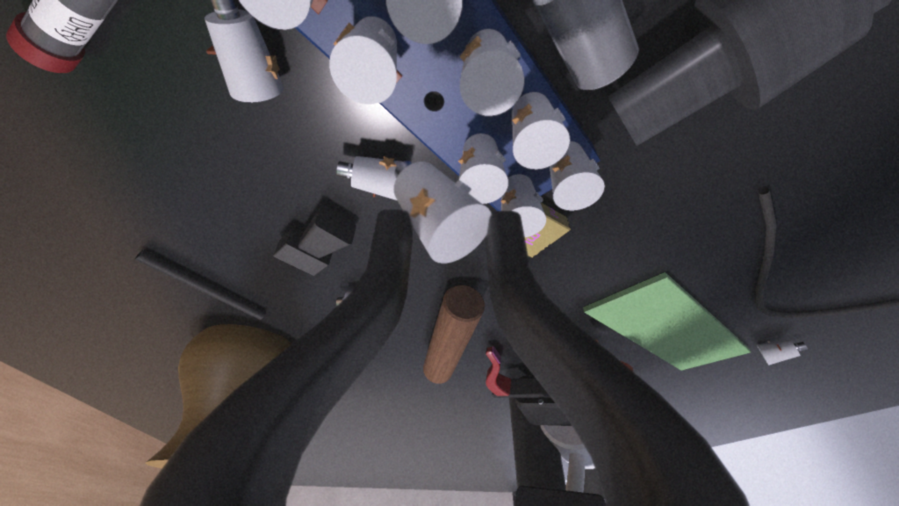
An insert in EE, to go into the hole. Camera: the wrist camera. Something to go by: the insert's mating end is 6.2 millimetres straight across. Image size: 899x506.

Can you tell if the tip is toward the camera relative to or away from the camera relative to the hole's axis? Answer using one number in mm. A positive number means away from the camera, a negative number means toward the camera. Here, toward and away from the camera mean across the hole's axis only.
1
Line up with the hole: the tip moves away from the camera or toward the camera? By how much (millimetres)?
toward, 1 mm
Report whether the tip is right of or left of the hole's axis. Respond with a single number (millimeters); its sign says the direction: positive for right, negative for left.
-7
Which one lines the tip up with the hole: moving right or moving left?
right
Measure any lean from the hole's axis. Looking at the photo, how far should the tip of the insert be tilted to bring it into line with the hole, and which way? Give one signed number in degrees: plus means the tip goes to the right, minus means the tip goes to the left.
32°
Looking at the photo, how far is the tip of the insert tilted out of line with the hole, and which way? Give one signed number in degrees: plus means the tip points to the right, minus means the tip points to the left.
-32°
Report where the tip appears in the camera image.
(404, 170)
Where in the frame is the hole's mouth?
(434, 101)
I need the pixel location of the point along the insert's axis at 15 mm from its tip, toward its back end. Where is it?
(431, 201)
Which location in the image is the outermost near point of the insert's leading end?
(404, 160)
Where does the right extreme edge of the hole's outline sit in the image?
(444, 103)
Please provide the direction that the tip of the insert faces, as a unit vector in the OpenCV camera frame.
[-0.53, -0.65, 0.53]
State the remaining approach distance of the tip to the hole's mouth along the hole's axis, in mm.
39 mm
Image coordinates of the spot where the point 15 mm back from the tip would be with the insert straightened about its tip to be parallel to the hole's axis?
(398, 207)
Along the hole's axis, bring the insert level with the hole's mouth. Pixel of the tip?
(414, 102)
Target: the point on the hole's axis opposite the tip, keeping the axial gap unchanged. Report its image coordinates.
(429, 170)
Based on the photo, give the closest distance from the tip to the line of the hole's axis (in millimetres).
7 mm
